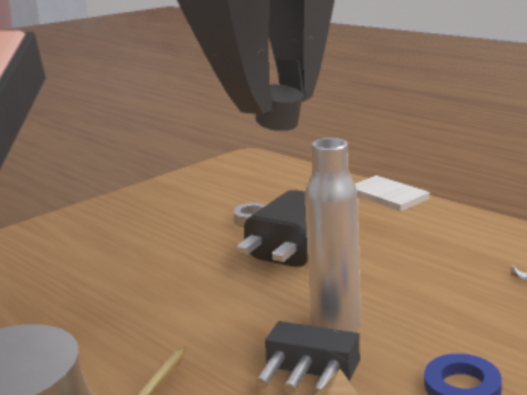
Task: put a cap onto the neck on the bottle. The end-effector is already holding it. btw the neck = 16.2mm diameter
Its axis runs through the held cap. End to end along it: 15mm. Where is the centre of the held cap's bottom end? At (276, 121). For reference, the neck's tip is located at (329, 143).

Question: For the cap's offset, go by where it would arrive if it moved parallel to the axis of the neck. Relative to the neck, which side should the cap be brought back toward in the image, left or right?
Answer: Right
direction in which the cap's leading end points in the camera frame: [-0.14, 0.92, 0.36]
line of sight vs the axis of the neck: 72 deg
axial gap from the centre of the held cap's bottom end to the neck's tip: 2.6 mm
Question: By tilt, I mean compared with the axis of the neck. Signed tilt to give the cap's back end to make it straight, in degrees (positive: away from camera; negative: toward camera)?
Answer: +10°
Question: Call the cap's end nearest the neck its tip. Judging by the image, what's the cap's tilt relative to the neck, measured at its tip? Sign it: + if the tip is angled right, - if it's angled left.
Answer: -10°
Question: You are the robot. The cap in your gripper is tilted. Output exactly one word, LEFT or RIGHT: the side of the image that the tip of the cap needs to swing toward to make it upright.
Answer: RIGHT
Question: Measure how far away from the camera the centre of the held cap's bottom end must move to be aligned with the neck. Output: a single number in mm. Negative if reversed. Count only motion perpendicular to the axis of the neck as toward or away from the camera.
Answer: -30.3
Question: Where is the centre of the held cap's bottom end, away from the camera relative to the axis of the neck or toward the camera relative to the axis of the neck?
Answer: away
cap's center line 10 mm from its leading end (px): (279, 102)
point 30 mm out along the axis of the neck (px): (326, 77)
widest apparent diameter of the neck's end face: 36 px
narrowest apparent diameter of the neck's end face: 11 px
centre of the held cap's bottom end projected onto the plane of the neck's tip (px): (276, 126)
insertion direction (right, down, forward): [0.04, 0.98, 0.21]
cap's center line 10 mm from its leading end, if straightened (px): (275, 101)
